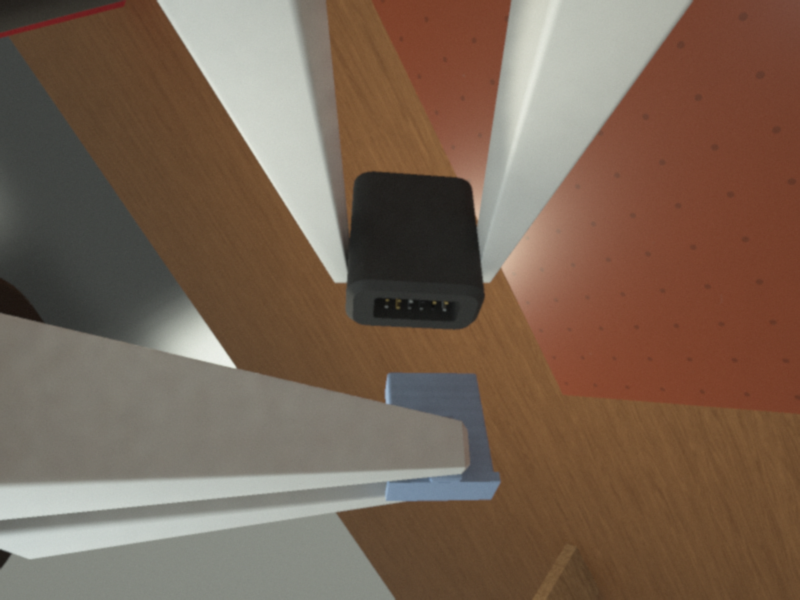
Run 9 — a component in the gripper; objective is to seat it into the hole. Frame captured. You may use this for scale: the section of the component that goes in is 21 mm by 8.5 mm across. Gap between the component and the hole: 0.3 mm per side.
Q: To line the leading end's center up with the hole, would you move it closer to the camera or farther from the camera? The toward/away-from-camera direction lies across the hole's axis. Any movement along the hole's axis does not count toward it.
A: closer
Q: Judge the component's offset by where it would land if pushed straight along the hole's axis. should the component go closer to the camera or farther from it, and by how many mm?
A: closer to the camera, 4.2 mm
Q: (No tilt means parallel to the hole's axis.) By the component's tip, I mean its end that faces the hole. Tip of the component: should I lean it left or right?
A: Right.
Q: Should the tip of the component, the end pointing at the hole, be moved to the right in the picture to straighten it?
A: Yes
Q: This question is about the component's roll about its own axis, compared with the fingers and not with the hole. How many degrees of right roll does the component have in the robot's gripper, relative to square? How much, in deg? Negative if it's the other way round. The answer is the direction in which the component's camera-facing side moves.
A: +0.1
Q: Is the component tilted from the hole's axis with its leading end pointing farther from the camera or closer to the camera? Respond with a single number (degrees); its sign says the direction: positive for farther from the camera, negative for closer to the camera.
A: +7.4
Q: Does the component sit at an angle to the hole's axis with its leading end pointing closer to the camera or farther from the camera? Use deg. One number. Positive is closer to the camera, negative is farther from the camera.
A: -7.4
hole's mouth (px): [416, 310]
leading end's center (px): [430, 382]
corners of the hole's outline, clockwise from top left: [374, 297], [462, 302], [455, 321], [372, 317]
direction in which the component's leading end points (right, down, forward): [-0.05, -0.74, 0.68]
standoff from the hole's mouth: 18.2 mm
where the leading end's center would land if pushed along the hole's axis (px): [427, 318]
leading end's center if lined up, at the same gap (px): [418, 374]
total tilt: 8.0 degrees
